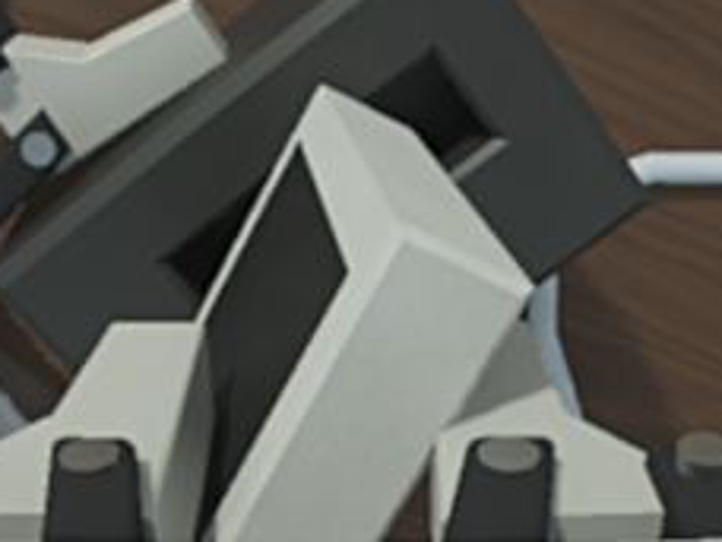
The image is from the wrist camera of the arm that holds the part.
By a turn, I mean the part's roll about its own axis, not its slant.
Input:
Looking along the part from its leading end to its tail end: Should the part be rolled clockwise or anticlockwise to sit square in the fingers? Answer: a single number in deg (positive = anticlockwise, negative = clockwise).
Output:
-30
